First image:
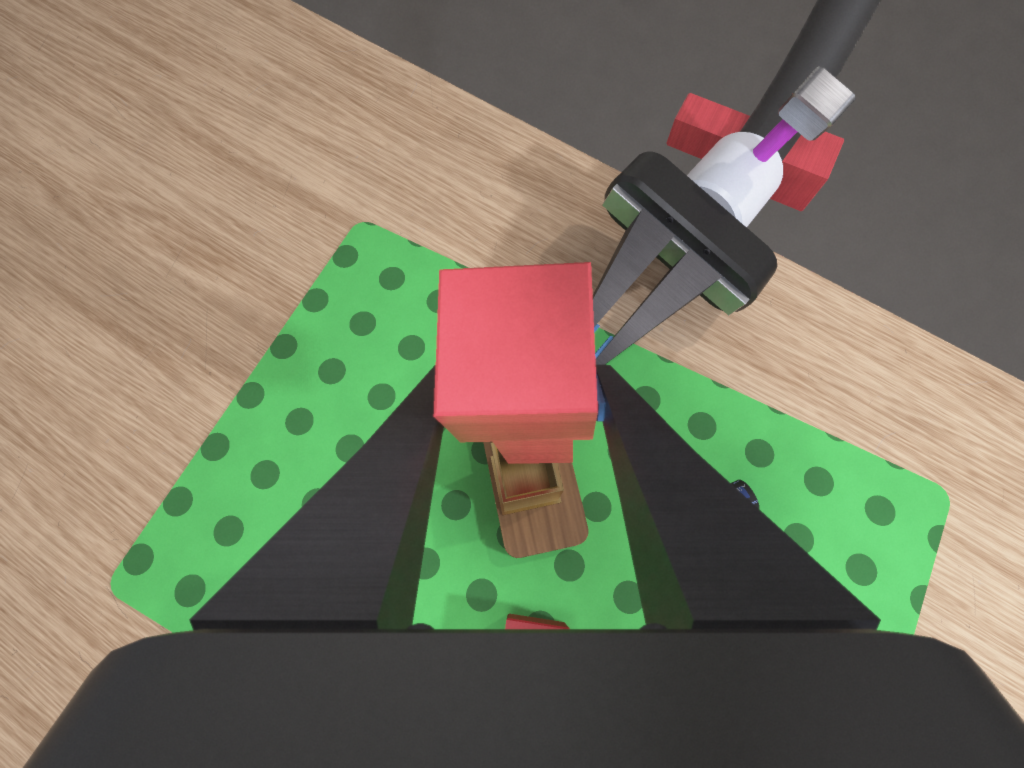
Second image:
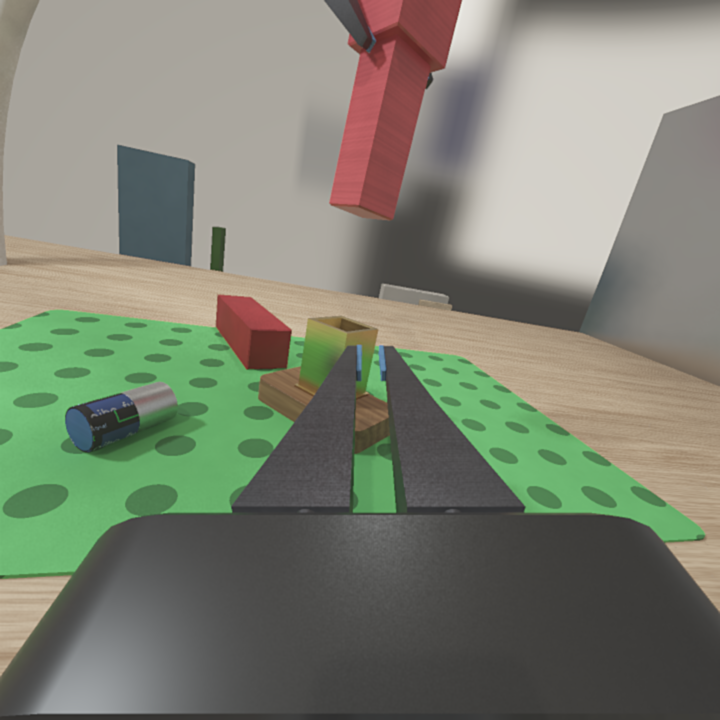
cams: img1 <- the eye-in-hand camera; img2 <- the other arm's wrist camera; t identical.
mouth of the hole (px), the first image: [526, 466]
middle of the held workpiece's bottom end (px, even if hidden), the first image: [540, 432]
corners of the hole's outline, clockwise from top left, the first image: [496, 446], [545, 436], [557, 485], [507, 496]
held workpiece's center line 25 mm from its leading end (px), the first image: [537, 420]
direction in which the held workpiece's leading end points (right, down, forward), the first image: [0.10, 0.28, 0.95]
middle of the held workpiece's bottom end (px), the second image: [360, 213]
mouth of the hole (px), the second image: [343, 323]
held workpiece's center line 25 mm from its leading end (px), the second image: [369, 173]
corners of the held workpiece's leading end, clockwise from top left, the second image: [331, 205], [358, 207], [390, 220], [362, 217]
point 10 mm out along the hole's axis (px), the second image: [346, 310]
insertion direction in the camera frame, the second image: [-0.19, 0.93, 0.31]
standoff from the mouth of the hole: 77.4 mm
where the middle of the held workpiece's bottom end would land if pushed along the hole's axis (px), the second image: [341, 324]
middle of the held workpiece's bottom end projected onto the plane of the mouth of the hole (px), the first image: [535, 460]
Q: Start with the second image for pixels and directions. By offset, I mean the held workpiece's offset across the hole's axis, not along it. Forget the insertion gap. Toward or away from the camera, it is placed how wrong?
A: Too much toward the camera
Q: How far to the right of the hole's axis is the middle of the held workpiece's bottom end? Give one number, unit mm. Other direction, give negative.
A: -1.8
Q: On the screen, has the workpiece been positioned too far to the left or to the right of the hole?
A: It has been positioned too far to the left.
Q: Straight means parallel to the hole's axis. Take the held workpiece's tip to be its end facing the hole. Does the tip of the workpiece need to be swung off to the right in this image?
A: Yes.
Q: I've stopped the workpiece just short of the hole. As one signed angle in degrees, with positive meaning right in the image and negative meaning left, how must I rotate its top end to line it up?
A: -3°
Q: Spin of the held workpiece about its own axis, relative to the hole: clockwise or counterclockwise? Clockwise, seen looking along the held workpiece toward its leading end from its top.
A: clockwise
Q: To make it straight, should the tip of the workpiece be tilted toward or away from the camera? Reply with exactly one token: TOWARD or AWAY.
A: AWAY
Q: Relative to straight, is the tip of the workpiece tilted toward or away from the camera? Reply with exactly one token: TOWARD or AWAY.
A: TOWARD
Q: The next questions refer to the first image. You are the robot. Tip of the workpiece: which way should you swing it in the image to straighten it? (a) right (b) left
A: b
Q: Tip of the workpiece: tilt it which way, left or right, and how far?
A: 5° to the left
